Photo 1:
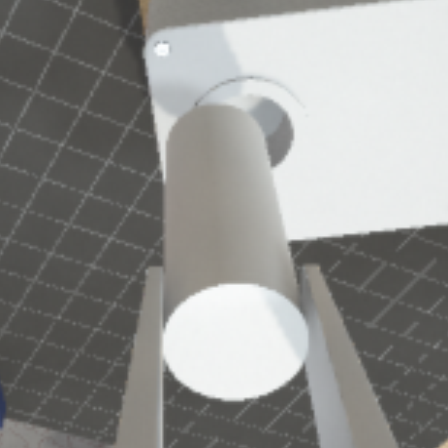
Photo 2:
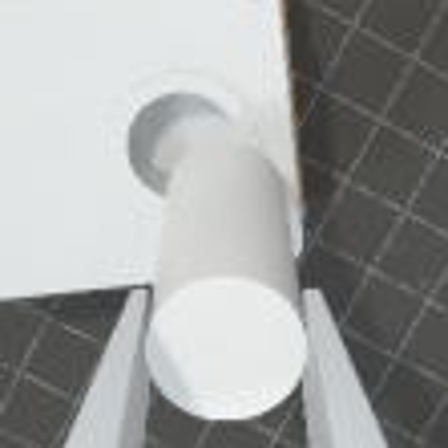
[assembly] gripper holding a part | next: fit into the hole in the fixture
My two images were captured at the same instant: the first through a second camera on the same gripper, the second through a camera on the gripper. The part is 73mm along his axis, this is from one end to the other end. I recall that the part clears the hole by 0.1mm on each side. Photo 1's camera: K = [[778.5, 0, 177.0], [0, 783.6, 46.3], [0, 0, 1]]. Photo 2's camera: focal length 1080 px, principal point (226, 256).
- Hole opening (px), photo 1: (247, 136)
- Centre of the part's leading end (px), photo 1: (215, 148)
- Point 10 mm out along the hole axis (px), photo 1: (250, 153)
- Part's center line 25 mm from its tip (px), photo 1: (220, 199)
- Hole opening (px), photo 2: (182, 147)
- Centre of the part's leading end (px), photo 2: (226, 197)
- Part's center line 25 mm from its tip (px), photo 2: (226, 240)
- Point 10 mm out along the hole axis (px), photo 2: (181, 160)
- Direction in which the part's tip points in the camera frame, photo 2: [0.00, -0.40, 0.92]
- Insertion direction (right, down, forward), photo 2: [0.00, -0.40, 0.92]
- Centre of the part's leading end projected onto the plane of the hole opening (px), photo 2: (226, 171)
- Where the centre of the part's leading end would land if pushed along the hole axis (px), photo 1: (212, 117)
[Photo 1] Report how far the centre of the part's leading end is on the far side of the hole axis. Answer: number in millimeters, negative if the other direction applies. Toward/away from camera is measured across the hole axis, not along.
-7.7
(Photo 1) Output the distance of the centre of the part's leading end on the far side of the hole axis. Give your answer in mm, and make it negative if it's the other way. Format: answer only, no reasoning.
-7.7
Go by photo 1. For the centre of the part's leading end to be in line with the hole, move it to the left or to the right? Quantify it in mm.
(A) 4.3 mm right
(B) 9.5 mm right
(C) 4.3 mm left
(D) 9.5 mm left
B
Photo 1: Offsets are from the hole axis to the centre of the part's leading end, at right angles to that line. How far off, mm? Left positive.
9.5 mm
